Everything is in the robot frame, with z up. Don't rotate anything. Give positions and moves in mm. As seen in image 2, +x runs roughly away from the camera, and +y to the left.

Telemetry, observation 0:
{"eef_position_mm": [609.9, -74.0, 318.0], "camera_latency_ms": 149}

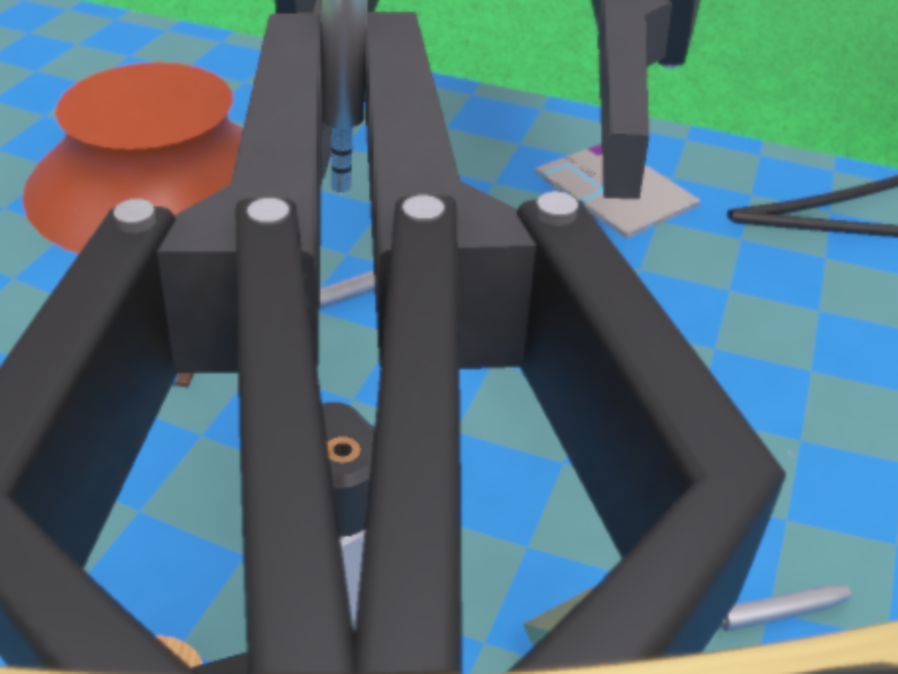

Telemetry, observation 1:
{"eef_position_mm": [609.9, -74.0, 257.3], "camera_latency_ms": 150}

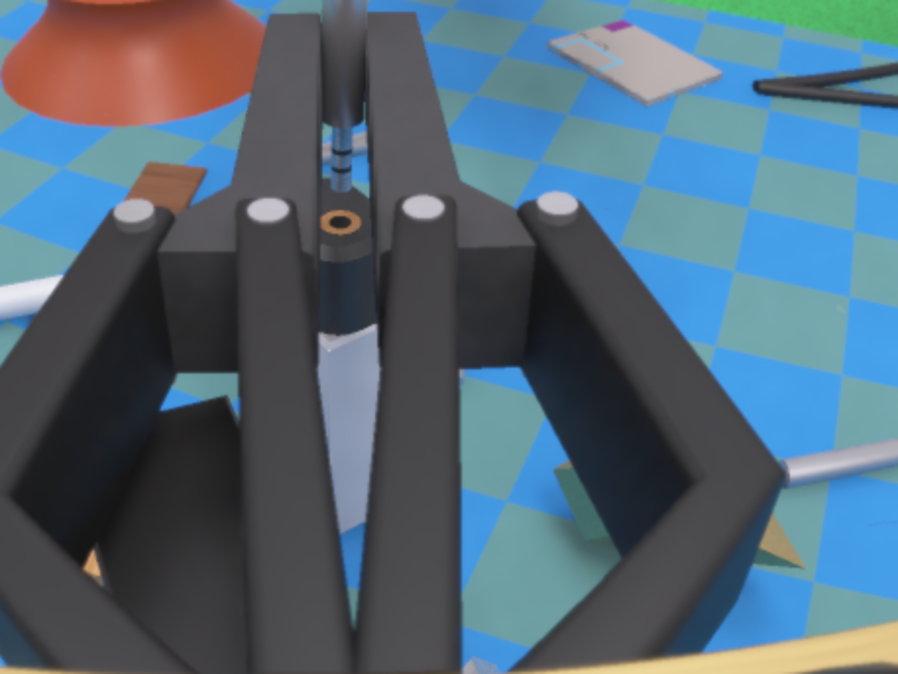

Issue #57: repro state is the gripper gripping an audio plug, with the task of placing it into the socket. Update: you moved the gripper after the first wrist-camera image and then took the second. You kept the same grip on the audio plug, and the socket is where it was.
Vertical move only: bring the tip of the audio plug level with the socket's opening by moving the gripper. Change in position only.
[0.0, 0.0, -12.0]
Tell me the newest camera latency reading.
150 ms
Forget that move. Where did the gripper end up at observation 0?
[609.9, -74.0, 318.0]
